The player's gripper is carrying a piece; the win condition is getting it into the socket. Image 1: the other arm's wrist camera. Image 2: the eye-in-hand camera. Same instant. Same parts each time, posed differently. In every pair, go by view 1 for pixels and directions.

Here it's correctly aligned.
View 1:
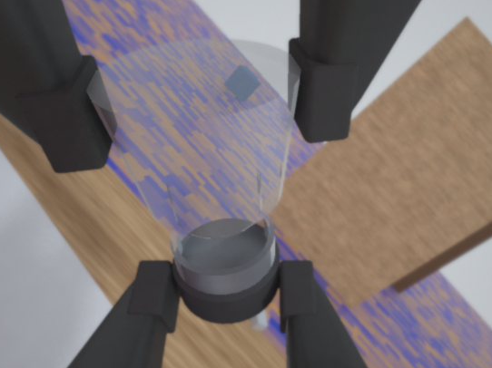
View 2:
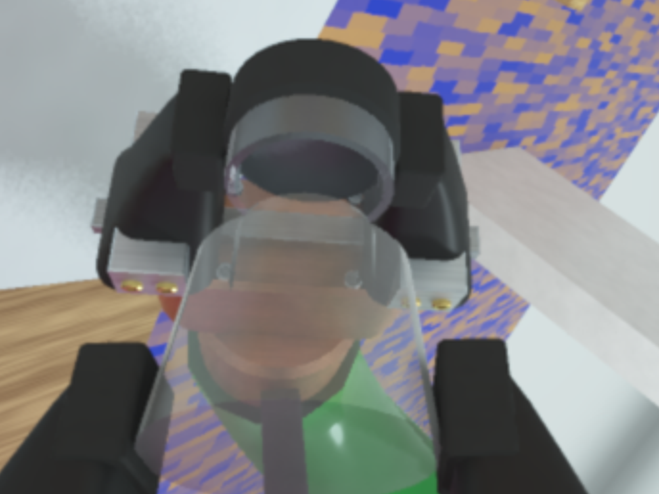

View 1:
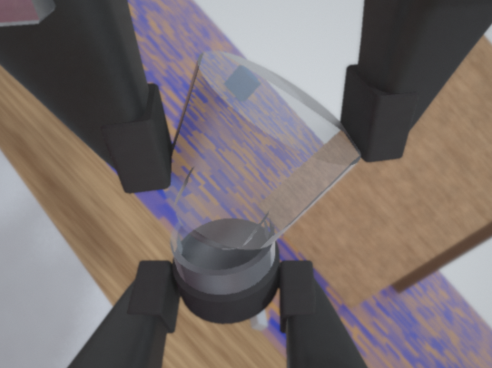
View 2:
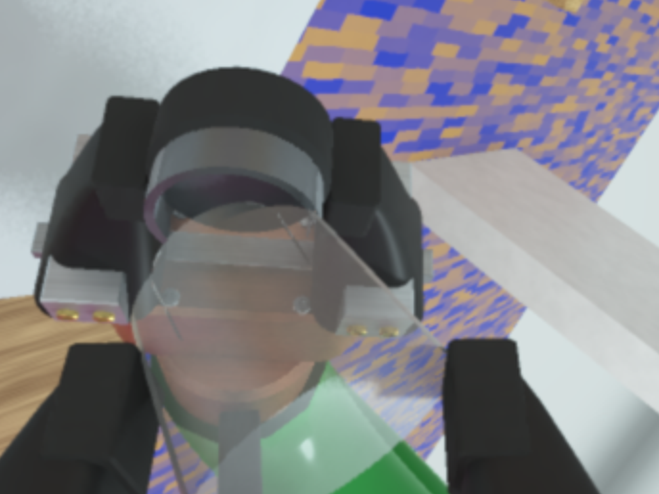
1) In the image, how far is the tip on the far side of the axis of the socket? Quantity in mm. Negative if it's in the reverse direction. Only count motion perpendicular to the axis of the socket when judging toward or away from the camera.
0
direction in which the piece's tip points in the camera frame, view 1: [-0.50, 0.71, 0.50]

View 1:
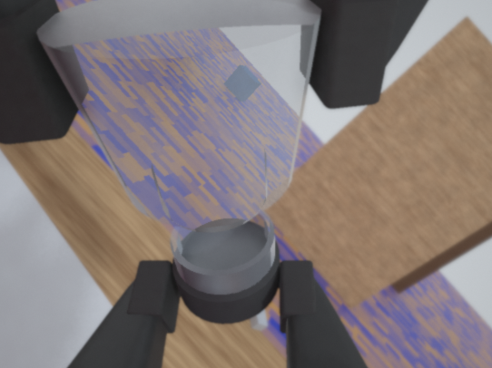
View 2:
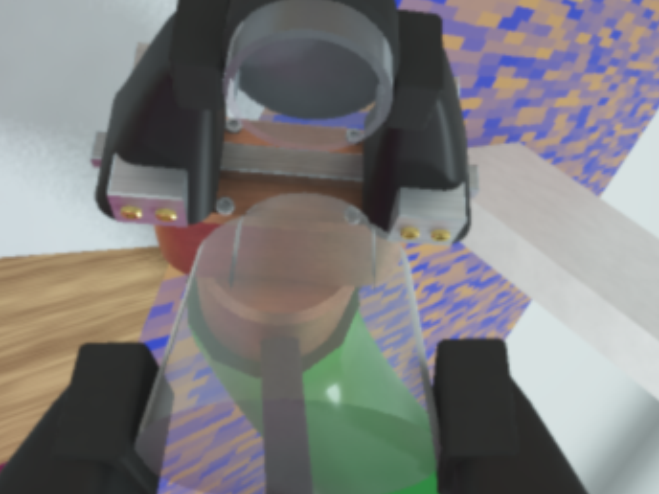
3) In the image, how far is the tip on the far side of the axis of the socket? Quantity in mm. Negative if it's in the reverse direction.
-11
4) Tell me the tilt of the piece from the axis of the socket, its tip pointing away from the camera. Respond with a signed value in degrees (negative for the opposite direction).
0
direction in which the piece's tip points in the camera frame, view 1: [0.02, 0.76, 0.65]

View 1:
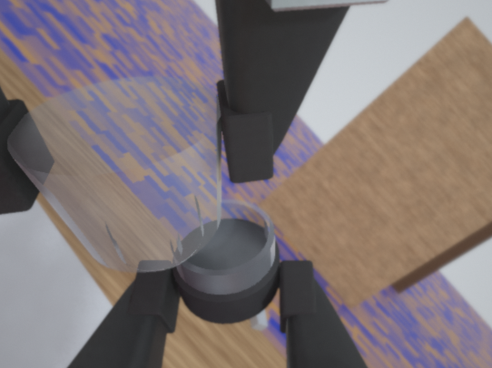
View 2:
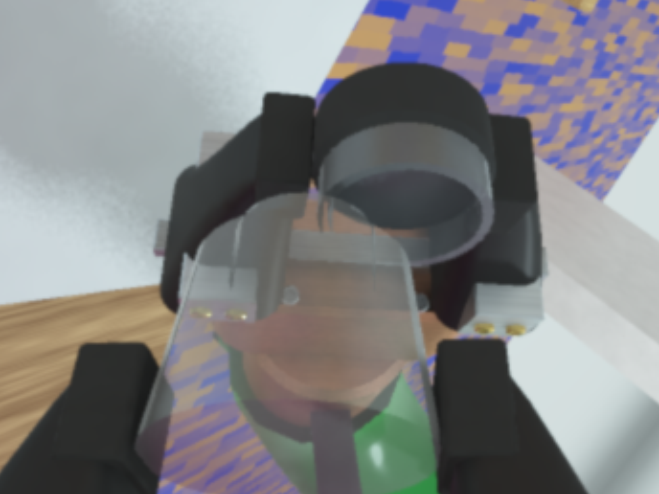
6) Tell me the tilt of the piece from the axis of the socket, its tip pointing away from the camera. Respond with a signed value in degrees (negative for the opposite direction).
0
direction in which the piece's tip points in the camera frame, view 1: [0.02, 0.76, 0.65]

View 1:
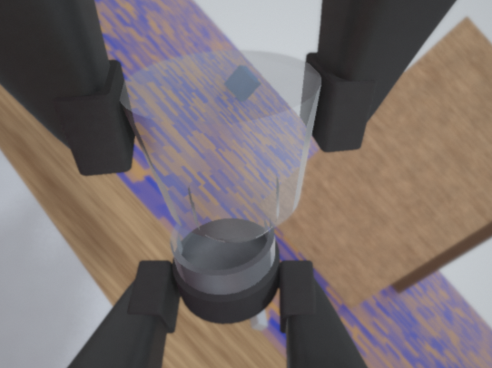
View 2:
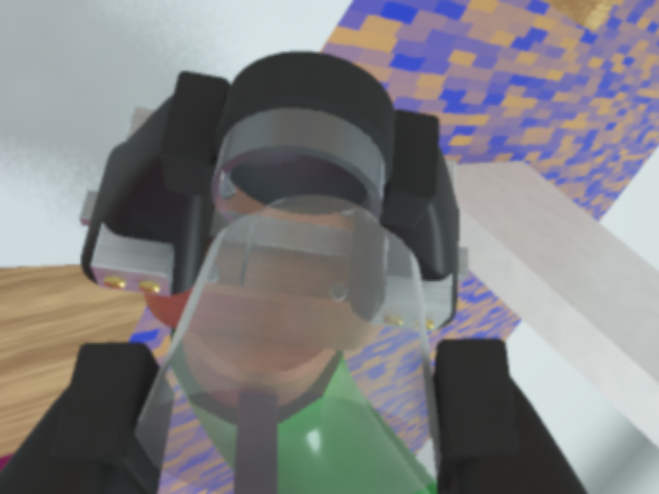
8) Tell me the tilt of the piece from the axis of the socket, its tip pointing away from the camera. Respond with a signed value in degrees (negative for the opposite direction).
-2
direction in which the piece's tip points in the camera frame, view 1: [0.03, 0.78, 0.62]

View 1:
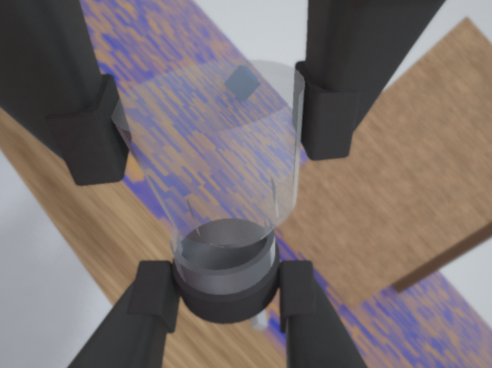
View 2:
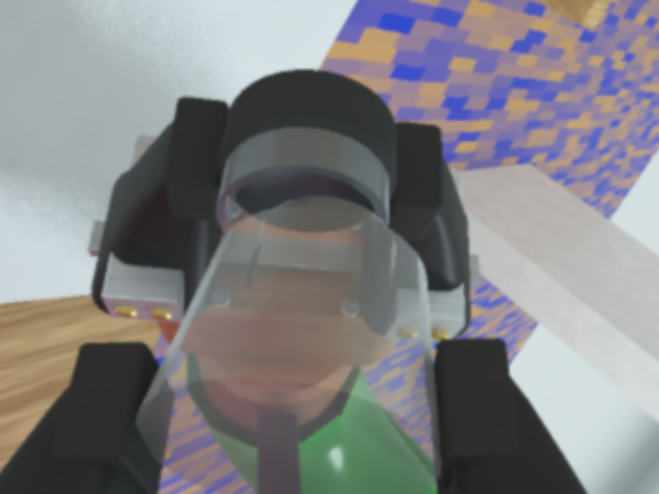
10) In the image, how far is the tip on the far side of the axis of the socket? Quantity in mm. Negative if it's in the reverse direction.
0
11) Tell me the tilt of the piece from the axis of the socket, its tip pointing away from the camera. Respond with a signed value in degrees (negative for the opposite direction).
-4
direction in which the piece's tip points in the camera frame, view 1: [0.11, 0.78, 0.61]
